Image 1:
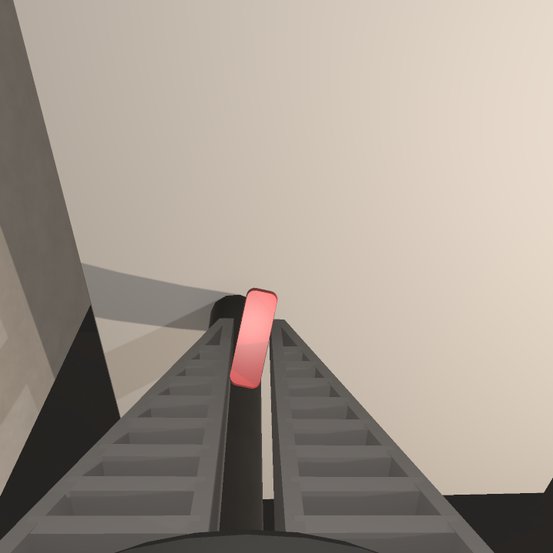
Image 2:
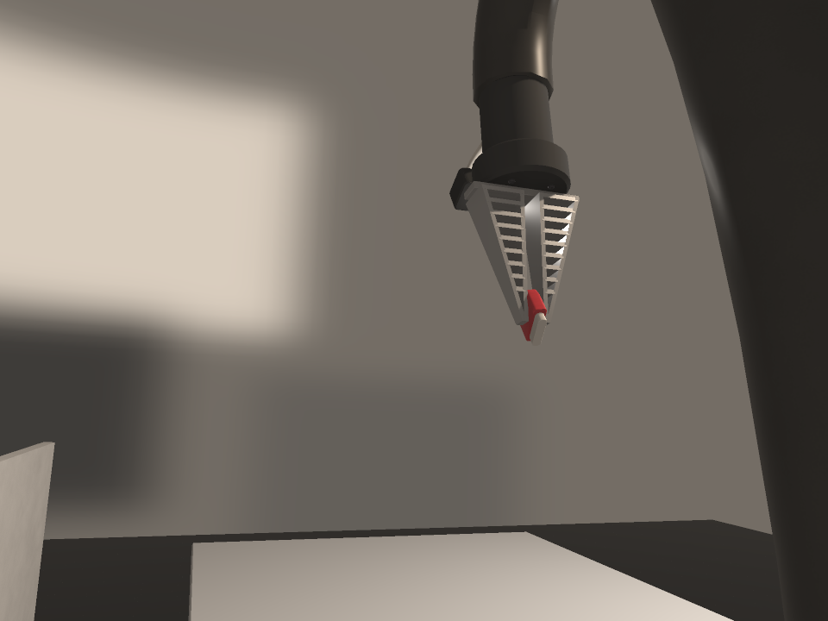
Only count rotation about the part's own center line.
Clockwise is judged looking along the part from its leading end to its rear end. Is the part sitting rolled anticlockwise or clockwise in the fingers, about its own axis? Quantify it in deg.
anticlockwise, 11°

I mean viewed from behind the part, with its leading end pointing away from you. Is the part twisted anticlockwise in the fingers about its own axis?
no

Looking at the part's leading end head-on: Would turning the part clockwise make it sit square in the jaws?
yes

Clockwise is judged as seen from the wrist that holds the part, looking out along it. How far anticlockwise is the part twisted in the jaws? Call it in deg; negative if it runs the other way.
-11
